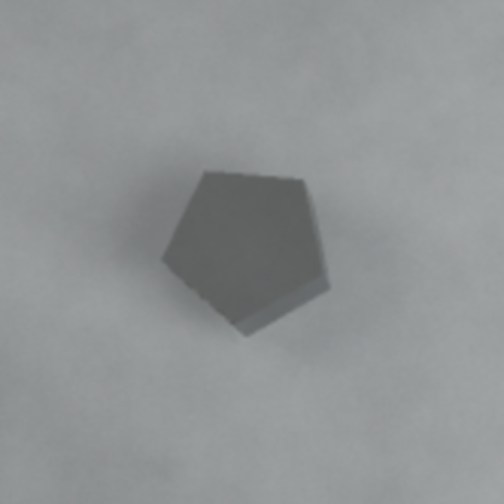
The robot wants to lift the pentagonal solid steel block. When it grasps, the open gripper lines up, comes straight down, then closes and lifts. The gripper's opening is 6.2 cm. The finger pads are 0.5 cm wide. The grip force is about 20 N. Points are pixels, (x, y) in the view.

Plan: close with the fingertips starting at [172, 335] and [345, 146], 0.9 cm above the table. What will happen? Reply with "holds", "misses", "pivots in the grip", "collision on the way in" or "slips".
holds
